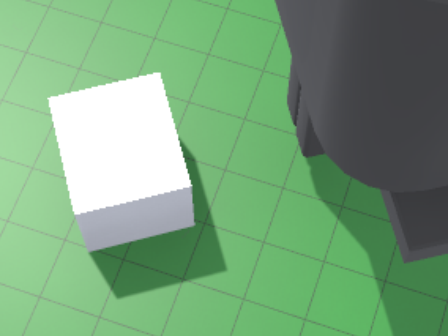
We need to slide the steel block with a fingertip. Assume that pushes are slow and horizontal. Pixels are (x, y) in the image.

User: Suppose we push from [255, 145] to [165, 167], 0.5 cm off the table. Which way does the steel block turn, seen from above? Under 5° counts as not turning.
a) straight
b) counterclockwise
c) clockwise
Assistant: a
